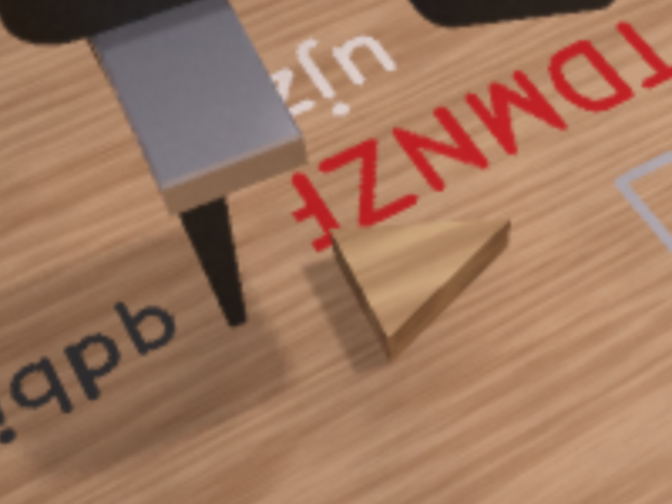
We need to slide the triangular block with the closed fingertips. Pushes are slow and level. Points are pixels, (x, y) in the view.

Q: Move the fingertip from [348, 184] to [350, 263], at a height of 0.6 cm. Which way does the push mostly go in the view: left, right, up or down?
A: down

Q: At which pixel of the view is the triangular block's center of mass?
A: [410, 274]

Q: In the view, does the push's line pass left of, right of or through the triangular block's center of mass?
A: Left of it

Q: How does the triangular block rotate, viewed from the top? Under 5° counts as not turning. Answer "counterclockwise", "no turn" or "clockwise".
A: counterclockwise
